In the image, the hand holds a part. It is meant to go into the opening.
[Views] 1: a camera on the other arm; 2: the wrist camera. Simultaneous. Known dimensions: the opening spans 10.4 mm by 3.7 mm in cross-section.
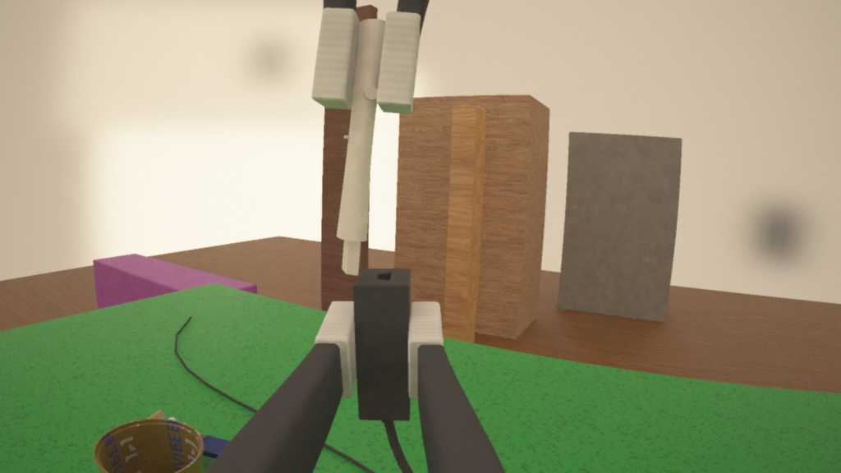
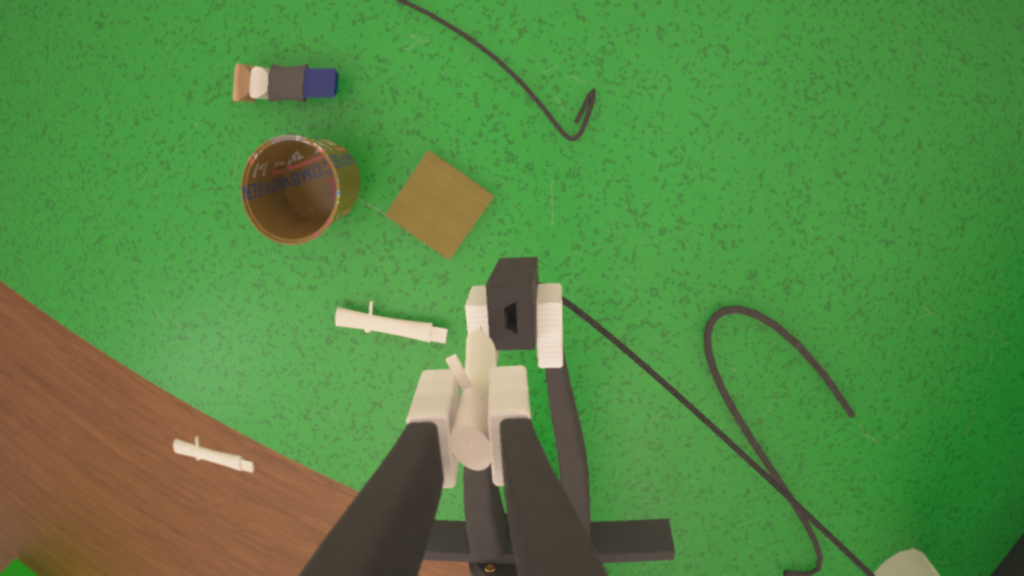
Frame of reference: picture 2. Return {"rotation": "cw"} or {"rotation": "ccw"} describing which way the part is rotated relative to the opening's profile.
{"rotation": "ccw"}
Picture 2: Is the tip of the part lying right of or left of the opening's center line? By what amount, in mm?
Left, 6.4 mm
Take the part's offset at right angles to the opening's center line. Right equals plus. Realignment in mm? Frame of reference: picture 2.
6.4 mm
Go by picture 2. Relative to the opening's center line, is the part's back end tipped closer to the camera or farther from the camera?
Closer
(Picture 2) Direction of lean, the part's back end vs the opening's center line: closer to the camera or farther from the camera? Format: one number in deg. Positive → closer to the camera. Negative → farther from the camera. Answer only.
2.0
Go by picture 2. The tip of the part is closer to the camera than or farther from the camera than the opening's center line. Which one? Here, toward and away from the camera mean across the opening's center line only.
Farther
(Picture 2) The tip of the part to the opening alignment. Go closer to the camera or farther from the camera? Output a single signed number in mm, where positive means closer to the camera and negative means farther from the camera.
8.0
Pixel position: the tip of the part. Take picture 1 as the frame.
(349, 271)
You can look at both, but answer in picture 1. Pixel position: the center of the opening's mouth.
(383, 276)
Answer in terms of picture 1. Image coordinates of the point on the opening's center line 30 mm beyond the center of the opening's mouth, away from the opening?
(382, 166)
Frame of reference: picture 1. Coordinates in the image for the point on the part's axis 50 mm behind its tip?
(366, 82)
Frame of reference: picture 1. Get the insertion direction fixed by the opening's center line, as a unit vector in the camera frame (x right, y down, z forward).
[0.00, 0.99, 0.14]
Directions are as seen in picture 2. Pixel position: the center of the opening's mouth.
(510, 318)
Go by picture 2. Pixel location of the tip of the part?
(482, 337)
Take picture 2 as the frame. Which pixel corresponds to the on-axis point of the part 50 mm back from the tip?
(474, 412)
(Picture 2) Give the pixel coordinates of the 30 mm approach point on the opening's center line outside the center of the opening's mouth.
(500, 354)
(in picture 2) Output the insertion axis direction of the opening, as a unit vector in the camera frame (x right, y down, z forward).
[0.09, -0.26, 0.96]
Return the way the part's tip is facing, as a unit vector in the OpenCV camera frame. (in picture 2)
[-0.01, -0.26, 0.96]
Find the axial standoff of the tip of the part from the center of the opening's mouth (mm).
2.3 mm
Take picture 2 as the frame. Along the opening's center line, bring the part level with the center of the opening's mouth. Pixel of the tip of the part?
(483, 334)
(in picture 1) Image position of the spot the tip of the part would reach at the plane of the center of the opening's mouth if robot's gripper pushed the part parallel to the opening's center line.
(349, 280)
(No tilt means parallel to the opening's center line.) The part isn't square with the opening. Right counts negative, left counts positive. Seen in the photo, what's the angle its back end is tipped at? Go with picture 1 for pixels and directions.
-5.8°
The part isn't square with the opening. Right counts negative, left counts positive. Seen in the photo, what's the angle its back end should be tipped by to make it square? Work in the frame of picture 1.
5.8°
